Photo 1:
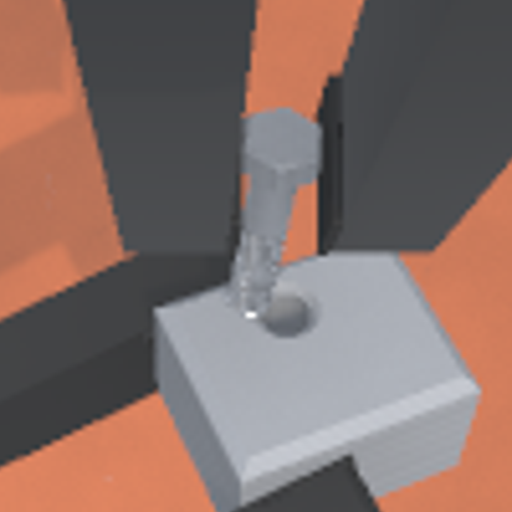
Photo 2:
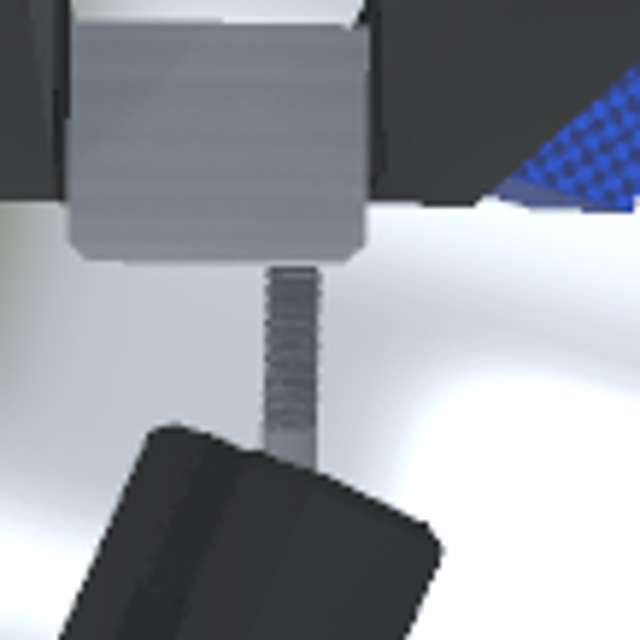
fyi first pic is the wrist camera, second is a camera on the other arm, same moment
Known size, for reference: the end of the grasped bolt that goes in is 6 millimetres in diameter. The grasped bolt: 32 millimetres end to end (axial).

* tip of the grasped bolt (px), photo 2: [293, 269]
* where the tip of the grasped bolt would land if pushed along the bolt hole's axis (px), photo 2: [294, 259]
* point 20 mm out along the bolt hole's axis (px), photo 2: [262, 446]
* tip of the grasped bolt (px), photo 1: [249, 300]

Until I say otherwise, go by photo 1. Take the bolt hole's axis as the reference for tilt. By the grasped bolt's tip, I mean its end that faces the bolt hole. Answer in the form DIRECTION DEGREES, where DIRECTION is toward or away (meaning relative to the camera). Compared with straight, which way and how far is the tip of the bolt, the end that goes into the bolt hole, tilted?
toward 3
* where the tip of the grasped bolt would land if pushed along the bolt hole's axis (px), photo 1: [249, 305]
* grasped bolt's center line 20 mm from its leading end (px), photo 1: [269, 200]
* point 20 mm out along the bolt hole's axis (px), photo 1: [295, 216]
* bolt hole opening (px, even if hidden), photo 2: [266, 256]
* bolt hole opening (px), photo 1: [286, 309]

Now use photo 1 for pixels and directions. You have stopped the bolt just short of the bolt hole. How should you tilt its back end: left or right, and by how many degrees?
Left, 5°
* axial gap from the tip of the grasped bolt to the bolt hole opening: 1 mm
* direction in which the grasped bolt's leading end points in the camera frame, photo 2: [0.00, -0.98, -0.21]
